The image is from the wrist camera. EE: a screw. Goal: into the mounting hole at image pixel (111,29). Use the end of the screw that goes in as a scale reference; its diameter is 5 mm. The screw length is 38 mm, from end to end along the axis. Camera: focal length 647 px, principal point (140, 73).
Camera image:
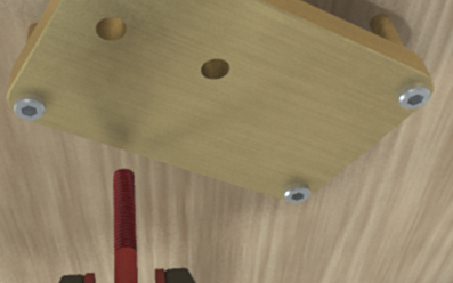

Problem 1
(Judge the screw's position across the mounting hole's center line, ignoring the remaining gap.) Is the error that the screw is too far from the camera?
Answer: Yes
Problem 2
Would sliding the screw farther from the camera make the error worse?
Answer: Yes
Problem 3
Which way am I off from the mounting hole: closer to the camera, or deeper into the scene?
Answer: Deeper into the scene.
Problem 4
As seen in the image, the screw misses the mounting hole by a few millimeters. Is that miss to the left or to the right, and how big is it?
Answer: To the right, 2.2 mm
